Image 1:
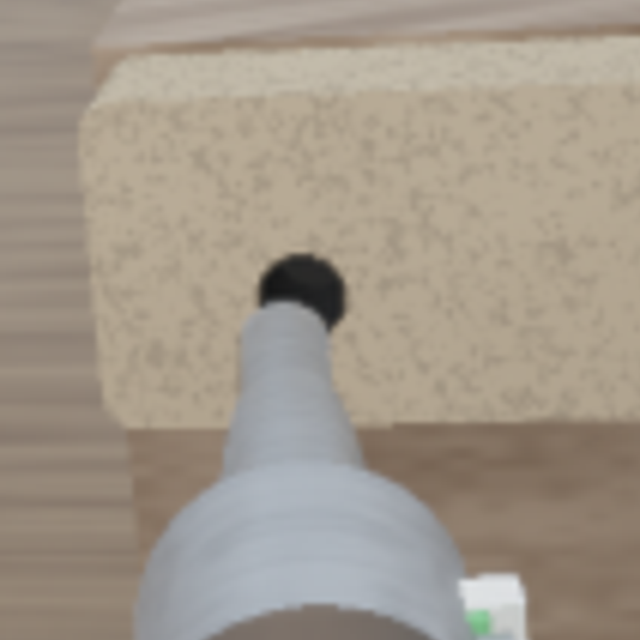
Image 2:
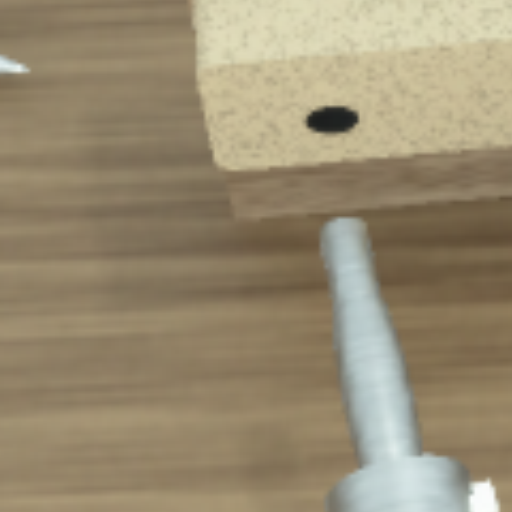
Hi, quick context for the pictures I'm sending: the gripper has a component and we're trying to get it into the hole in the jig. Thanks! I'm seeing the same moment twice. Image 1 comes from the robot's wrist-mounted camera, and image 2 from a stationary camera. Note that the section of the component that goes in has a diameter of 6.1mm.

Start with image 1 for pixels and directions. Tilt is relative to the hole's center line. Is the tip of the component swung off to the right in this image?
No.
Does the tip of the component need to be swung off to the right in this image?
Yes.
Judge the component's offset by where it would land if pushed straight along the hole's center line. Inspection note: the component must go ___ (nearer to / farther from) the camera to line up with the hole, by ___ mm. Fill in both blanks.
Farther from, 4 mm
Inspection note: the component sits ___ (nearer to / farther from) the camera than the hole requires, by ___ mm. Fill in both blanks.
Nearer to, 4 mm
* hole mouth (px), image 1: (302, 296)
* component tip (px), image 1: (283, 342)
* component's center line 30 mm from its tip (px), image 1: (299, 556)
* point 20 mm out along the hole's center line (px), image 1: (273, 403)
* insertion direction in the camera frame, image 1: [0.10, -0.26, 0.96]
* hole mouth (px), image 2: (332, 120)
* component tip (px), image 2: (342, 228)
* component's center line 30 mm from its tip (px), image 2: (387, 442)
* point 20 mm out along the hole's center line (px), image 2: (339, 256)
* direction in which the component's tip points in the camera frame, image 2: [-0.24, -0.82, 0.52]
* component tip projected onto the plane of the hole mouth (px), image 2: (335, 105)
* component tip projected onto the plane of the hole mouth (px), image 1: (308, 251)
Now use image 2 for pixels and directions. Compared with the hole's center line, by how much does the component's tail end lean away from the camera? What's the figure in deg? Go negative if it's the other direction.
1
